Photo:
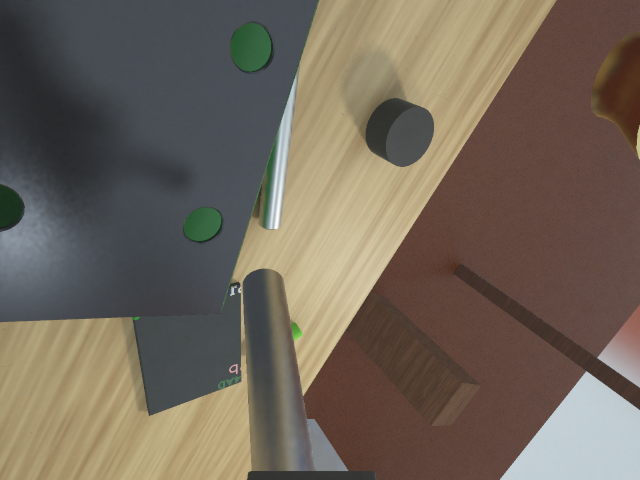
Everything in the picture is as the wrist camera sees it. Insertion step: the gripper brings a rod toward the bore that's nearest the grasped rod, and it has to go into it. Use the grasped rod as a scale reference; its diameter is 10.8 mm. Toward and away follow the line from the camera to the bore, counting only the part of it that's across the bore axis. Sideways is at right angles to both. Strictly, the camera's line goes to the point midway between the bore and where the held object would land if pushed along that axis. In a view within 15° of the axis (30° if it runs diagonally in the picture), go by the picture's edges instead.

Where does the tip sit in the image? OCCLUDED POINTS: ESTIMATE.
(263, 281)
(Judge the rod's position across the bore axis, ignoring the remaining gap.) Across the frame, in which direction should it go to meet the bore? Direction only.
left
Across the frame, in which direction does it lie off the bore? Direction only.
right
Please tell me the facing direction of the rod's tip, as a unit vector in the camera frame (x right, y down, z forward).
[-0.16, -0.57, 0.81]
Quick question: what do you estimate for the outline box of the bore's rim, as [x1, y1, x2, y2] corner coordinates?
[184, 208, 222, 243]
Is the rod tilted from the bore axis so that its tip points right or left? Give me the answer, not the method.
right
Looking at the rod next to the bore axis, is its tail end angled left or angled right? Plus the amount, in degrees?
left, 20°
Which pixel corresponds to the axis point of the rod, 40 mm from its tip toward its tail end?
(277, 418)
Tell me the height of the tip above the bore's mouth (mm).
35.2 mm
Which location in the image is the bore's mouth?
(204, 226)
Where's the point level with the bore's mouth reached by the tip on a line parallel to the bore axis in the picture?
(216, 221)
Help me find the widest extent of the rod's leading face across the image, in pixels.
32 px
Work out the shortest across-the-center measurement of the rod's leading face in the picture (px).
24 px
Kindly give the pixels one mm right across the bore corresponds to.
3.2
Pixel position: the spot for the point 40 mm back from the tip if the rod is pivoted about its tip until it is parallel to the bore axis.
(348, 392)
